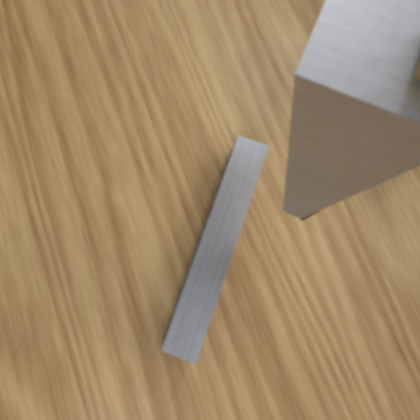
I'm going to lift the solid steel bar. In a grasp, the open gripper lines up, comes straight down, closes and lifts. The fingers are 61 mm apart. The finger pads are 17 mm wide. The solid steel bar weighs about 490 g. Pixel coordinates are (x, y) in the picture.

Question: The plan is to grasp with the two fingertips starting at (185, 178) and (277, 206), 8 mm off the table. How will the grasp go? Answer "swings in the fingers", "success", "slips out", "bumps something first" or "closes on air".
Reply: success
